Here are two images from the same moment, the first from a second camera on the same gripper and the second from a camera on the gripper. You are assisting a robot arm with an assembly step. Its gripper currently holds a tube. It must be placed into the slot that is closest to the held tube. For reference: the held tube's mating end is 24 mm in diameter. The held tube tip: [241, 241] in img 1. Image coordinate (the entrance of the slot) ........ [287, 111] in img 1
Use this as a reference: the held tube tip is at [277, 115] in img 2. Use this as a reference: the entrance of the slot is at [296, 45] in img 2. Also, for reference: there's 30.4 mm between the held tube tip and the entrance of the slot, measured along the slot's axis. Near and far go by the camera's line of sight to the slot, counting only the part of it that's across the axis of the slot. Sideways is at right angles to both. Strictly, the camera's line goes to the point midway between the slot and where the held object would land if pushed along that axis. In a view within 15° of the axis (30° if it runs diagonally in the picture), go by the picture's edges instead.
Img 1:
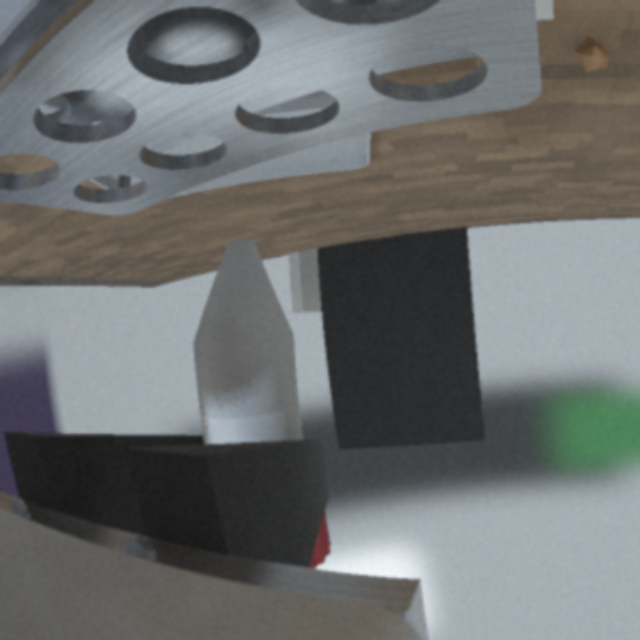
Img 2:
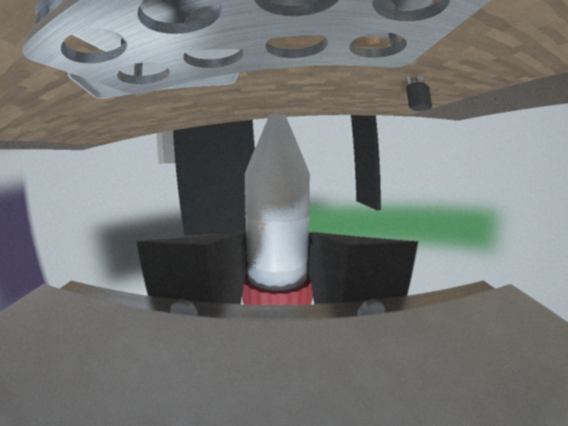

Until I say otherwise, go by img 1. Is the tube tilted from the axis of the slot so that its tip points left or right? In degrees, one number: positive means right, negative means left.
3
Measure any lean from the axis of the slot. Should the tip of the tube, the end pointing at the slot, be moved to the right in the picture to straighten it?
No
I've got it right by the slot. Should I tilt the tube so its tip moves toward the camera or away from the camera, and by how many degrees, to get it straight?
Tip away from the camera, 4°
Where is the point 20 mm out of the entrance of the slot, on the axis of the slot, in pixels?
[284, 190]
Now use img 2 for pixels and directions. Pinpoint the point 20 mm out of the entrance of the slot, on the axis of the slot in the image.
[301, 89]
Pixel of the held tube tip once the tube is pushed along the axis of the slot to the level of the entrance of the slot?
[271, 43]
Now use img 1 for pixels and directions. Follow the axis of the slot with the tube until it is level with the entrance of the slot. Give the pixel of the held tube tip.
[244, 118]
